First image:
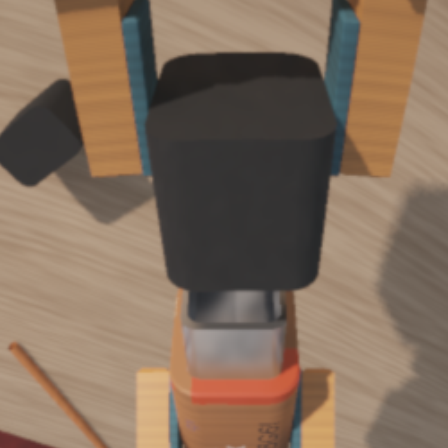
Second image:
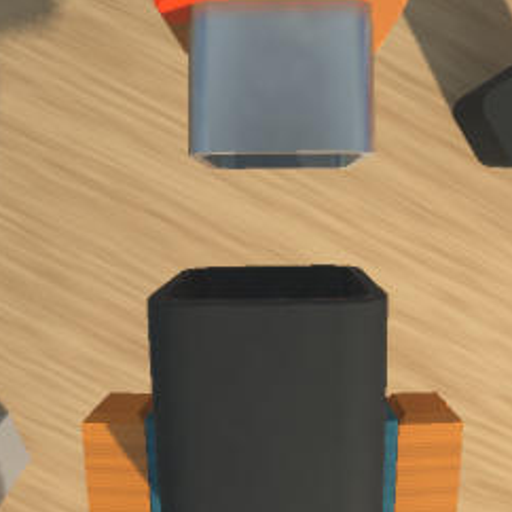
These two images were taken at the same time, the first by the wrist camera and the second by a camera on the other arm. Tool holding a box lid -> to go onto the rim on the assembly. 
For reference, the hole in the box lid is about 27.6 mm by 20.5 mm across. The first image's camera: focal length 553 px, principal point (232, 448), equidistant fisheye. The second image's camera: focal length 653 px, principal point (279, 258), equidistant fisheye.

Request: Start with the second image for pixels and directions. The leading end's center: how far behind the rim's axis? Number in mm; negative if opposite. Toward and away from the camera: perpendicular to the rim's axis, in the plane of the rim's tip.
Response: -1.9
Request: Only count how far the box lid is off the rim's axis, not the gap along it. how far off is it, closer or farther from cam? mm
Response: closer, 1.9 mm
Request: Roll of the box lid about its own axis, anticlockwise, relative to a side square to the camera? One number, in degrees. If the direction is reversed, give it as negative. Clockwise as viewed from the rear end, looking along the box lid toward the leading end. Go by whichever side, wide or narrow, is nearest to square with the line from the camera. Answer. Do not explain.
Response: 1
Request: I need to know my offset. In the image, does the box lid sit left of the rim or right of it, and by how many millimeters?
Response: Left of it, 1.6 mm
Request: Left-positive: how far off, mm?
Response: 1.6 mm
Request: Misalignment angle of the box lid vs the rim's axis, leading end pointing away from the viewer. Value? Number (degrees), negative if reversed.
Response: -1
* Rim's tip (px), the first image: (234, 277)
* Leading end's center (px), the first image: (242, 229)
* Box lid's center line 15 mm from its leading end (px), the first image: (241, 155)
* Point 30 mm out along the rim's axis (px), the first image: (231, 143)
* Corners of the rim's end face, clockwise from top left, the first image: (188, 233), (281, 233), (287, 329), (179, 329)
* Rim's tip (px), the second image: (282, 161)
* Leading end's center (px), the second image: (269, 280)
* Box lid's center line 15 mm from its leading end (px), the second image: (271, 403)
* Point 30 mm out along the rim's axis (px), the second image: (284, 410)
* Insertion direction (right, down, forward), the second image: [-0.01, -1.00, -0.07]
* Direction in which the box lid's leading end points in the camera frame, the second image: [-0.02, -1.00, -0.10]
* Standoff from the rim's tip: 13.7 mm
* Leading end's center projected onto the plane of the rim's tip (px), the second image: (268, 160)
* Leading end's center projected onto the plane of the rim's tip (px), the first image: (242, 284)
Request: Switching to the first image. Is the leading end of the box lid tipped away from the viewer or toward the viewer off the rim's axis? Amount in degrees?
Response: 1 degree toward
